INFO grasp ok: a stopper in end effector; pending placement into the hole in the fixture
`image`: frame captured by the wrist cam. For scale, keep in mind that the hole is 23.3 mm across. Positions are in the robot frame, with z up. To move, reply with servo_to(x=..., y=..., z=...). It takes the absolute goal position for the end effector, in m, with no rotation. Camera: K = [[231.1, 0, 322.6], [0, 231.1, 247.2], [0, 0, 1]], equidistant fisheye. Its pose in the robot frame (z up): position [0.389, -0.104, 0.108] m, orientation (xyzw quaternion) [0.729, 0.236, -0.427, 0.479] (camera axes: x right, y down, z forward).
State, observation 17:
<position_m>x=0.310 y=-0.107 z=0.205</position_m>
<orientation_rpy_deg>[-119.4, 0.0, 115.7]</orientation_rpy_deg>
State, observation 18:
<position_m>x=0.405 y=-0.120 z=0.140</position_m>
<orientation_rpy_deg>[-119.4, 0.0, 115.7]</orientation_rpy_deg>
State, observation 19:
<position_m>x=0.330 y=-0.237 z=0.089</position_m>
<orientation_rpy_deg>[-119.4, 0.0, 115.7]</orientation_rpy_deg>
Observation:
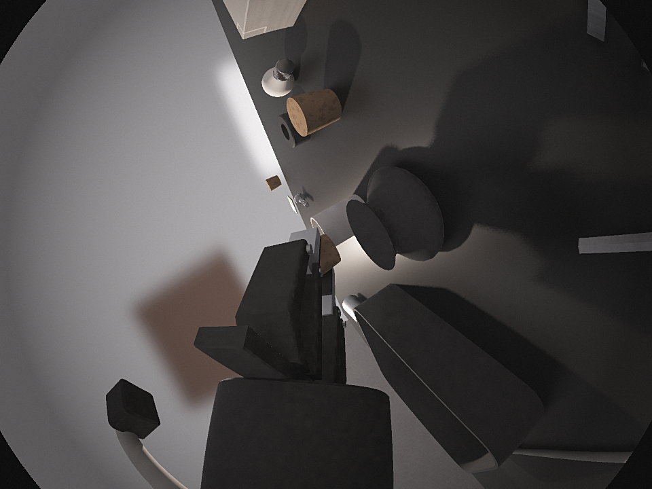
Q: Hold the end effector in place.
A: servo_to(x=0.330, y=-0.237, z=0.089)

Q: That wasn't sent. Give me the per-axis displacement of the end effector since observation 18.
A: x=-0.075 y=-0.117 z=-0.051

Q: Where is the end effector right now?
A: x=0.330 y=-0.237 z=0.089

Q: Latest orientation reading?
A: [-119.4, 0.0, 115.7]
